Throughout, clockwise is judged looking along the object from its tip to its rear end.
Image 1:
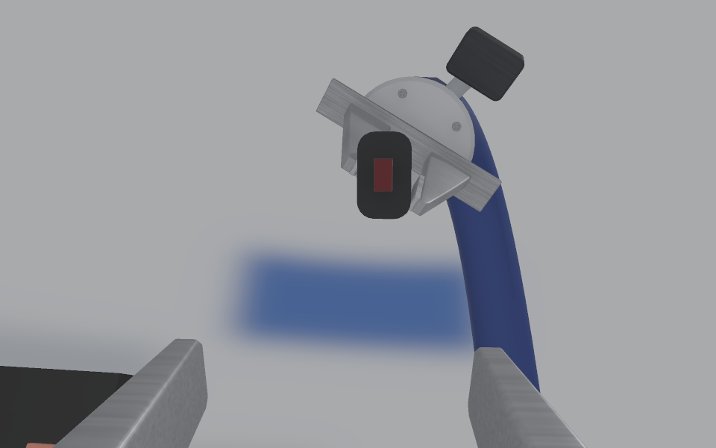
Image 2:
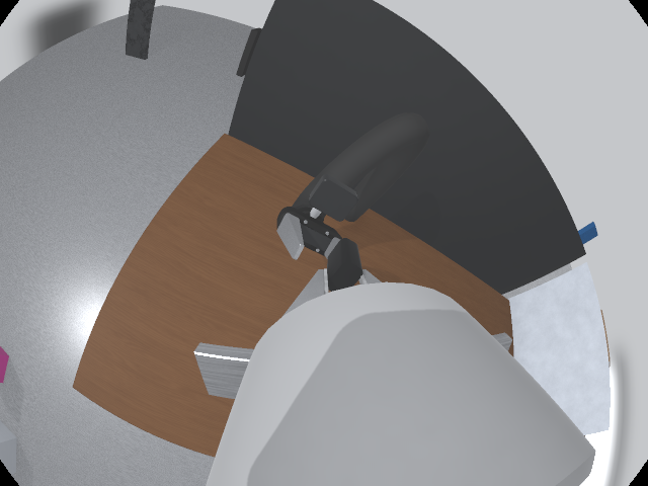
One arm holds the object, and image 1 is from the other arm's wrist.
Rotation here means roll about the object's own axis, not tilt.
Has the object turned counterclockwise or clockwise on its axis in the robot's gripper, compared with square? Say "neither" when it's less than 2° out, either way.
Counterclockwise
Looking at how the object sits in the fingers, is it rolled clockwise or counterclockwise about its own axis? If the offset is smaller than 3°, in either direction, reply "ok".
Counterclockwise
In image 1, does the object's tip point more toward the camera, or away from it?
Toward
